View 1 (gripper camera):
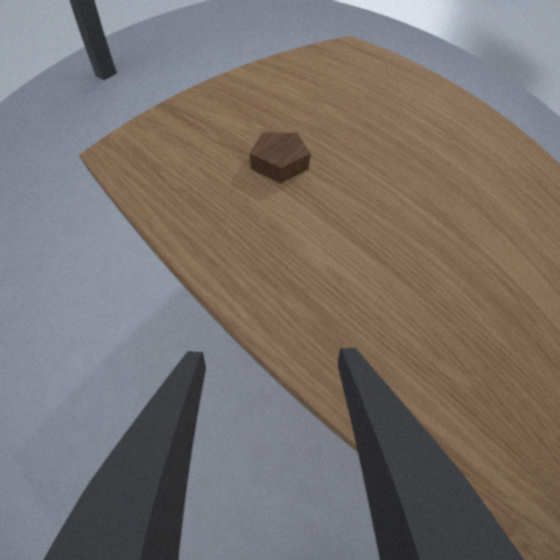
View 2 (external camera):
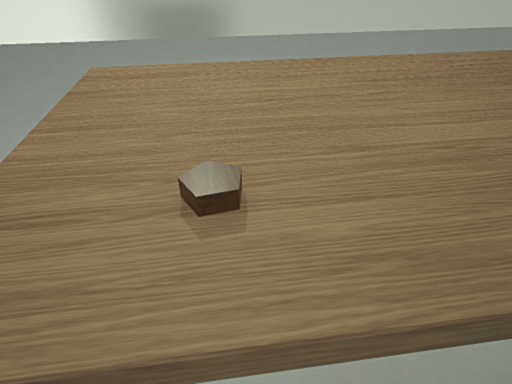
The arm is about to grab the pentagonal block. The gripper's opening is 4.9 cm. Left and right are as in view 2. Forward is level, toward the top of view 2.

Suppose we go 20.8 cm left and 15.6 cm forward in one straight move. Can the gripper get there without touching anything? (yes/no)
yes
